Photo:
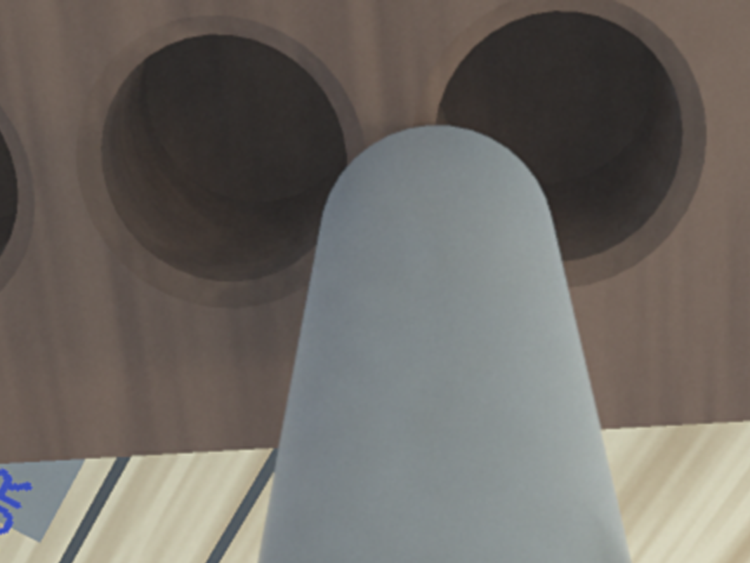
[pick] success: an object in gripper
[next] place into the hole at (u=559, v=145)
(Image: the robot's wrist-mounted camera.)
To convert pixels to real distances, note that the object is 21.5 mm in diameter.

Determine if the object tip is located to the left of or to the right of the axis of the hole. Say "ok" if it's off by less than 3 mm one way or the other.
left

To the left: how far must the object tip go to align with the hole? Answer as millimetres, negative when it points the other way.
-11.0

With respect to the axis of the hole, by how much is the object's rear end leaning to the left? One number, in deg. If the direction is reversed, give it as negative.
-1

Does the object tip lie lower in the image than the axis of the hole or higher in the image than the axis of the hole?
lower

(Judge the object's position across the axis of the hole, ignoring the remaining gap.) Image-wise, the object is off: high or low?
Low

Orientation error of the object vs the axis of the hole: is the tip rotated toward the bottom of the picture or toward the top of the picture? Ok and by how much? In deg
1 degree down
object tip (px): (436, 244)
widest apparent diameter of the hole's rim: 256 px
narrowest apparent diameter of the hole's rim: 247 px
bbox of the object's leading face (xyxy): [319, 126, 552, 356]
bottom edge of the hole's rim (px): (554, 268)
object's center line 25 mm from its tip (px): (438, 328)
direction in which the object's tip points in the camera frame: [0.00, -0.47, 0.88]
